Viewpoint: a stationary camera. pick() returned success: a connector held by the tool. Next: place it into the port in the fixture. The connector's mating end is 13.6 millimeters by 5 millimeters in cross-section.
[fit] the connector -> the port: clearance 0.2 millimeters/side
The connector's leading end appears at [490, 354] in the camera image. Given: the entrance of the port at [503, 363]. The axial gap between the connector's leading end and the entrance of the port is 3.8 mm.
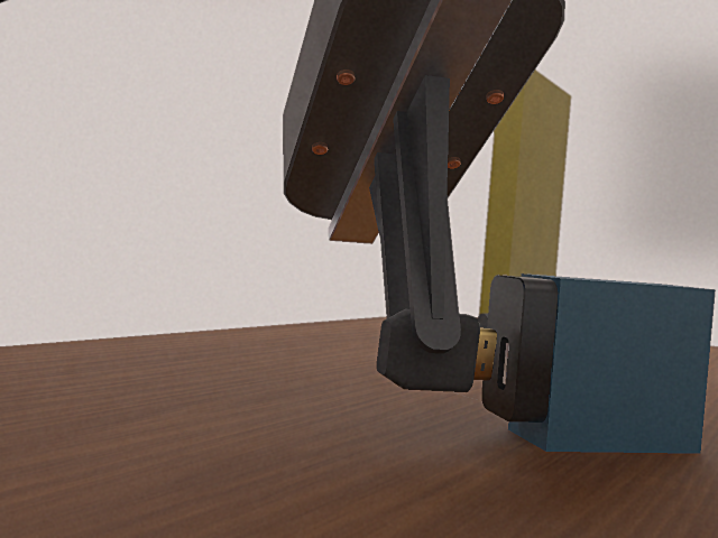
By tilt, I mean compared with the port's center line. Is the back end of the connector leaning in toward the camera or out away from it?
toward
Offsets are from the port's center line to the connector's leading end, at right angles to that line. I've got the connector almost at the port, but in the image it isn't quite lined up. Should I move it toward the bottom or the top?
bottom
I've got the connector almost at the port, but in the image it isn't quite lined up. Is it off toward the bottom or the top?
top
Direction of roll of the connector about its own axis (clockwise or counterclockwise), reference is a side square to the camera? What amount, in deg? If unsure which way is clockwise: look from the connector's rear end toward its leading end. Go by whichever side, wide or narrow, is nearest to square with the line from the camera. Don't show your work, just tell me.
clockwise, 10 deg
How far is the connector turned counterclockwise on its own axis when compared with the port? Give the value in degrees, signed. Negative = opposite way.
-3
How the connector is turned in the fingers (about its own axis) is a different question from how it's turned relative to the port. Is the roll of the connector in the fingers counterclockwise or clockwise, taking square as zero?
clockwise
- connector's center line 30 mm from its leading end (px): [385, 347]
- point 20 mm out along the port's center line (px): [432, 360]
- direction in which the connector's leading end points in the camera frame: [0.94, 0.10, 0.33]
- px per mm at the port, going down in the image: 3.8
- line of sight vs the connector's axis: 61 deg
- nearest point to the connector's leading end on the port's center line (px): [489, 362]
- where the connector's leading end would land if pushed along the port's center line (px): [503, 355]
